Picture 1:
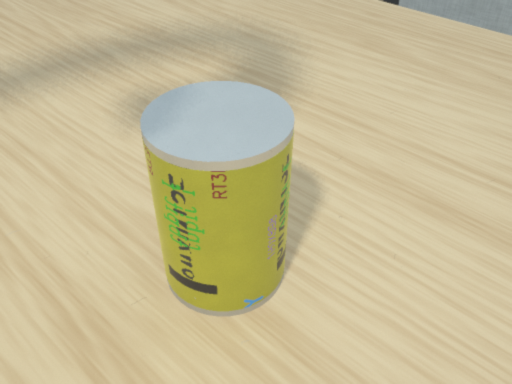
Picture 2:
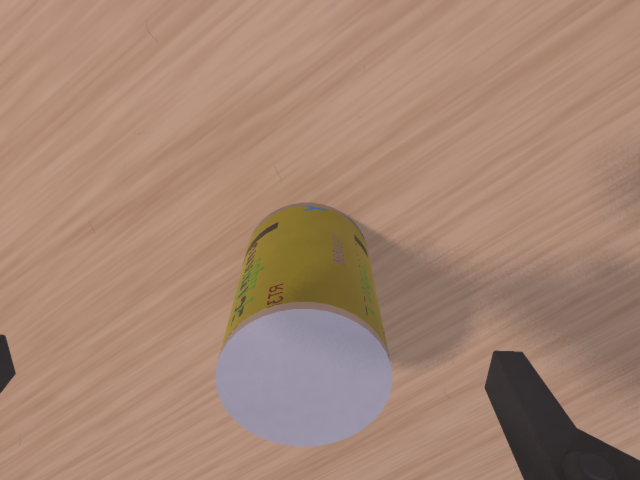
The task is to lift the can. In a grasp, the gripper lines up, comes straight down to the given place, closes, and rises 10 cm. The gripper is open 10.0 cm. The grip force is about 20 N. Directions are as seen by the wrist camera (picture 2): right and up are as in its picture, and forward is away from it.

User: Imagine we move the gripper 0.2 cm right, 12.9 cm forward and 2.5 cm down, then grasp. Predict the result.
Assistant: It's held firmly, and lifts cleanly.

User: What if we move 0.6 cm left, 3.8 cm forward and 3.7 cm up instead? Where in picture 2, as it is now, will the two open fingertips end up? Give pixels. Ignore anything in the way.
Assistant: (69, 193) and (423, 207)

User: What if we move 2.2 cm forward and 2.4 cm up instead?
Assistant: (63, 240) and (460, 255)

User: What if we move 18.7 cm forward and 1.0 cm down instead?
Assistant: (207, 299) and (382, 305)

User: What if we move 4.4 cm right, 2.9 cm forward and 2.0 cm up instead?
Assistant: (244, 255) and (618, 269)

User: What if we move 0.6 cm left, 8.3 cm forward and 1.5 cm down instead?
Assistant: (129, 346) and (399, 355)
